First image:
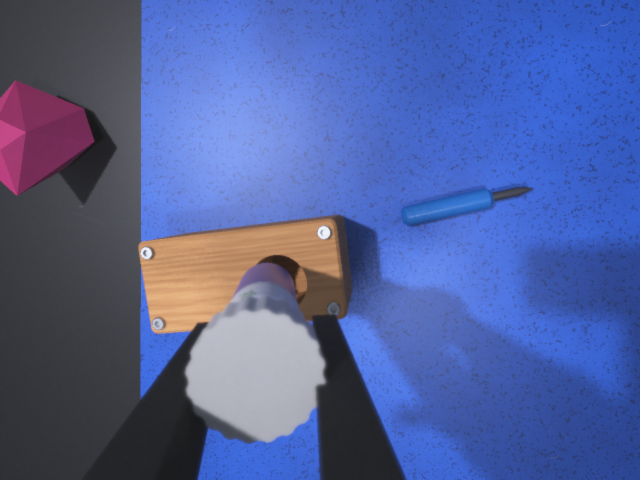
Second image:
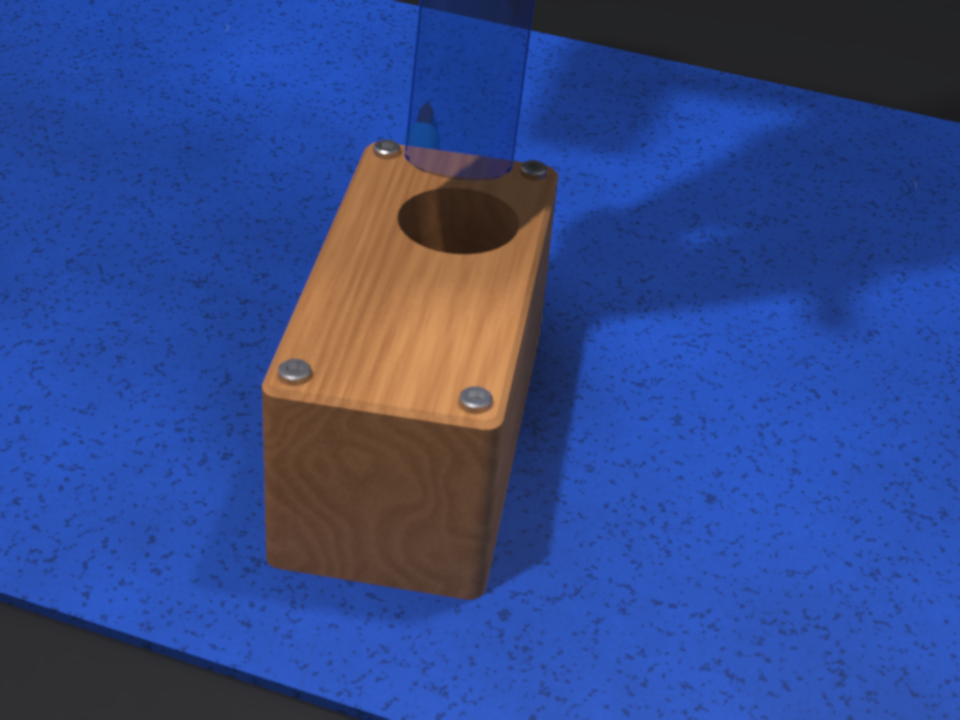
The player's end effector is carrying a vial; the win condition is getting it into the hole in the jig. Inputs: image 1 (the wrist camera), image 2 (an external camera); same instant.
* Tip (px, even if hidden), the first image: [266, 289]
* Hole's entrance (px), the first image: [278, 283]
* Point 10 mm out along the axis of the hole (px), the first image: [272, 288]
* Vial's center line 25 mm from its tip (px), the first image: [265, 304]
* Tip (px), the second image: [458, 164]
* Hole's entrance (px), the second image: [458, 220]
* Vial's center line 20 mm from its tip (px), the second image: [469, 70]
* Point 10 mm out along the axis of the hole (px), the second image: [461, 179]
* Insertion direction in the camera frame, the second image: [-0.07, 0.79, 0.61]
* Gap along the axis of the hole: 14 mm
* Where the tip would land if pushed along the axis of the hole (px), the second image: [454, 222]
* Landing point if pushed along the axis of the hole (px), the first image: [275, 282]

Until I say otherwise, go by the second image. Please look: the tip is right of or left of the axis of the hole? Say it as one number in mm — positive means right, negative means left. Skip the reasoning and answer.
-1

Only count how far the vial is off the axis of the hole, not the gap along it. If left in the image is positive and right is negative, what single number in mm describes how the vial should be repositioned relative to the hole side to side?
-1 mm

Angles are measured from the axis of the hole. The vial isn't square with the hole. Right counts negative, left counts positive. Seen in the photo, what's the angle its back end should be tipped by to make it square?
3°

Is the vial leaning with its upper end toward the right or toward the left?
Its upper end is leaning toward the right.

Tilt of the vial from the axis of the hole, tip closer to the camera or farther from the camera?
Closer

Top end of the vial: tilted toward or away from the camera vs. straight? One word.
away

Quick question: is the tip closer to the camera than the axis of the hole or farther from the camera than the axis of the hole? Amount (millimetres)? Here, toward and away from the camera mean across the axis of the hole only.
1 mm closer

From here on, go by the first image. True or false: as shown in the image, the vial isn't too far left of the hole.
False

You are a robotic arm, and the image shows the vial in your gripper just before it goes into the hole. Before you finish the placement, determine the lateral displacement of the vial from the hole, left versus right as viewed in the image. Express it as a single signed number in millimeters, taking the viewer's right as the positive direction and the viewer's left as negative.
-1 mm

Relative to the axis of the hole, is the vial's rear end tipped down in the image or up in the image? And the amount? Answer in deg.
1° up
